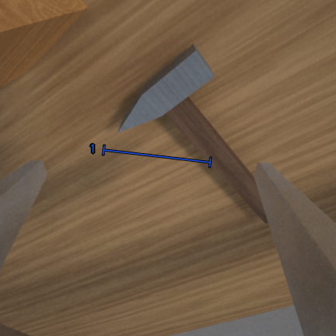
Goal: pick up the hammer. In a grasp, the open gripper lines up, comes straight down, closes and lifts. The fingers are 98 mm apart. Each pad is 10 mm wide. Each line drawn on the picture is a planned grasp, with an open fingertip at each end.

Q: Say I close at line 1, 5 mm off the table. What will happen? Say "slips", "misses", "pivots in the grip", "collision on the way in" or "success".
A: collision on the way in
